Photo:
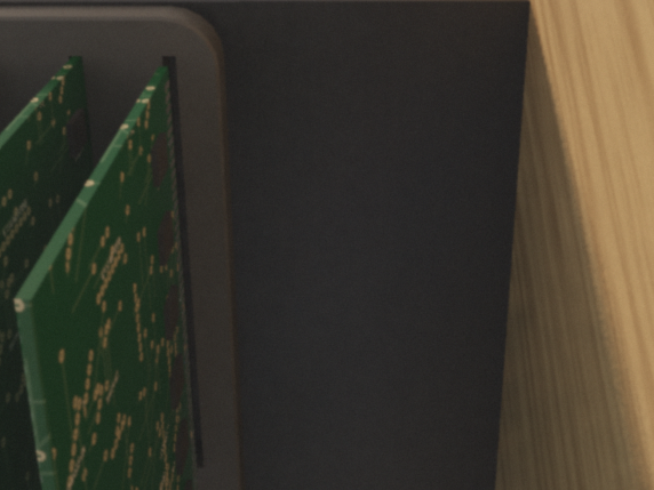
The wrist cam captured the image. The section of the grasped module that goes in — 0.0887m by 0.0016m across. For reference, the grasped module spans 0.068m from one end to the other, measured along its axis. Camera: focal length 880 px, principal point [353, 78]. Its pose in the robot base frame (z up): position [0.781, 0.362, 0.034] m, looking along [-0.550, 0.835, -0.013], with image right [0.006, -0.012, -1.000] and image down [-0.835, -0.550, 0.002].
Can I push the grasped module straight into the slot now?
Yes. It's lined up and straight, so push it straight in.
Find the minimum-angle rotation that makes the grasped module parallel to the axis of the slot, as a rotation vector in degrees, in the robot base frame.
[0, 0, 0]
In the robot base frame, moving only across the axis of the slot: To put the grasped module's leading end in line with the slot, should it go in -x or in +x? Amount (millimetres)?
-x, 0.1 mm
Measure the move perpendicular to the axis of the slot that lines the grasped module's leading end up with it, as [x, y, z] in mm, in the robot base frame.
[-0.1, 0.0, 0.0]
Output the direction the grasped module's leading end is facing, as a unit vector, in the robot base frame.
[-0.24, 0.97, 0.00]
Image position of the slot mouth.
[184, 280]
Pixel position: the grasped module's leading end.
[180, 294]
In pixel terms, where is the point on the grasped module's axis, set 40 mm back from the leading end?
[130, 455]
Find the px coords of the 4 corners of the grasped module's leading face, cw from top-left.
[159, 78], [169, 78], [197, 476], [189, 476]
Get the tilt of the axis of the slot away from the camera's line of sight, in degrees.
34°
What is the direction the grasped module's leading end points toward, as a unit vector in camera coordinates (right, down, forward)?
[-0.01, -0.33, 0.94]
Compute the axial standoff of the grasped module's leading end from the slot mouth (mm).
5.0 mm
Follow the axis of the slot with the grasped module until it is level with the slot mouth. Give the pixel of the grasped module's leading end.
[184, 280]
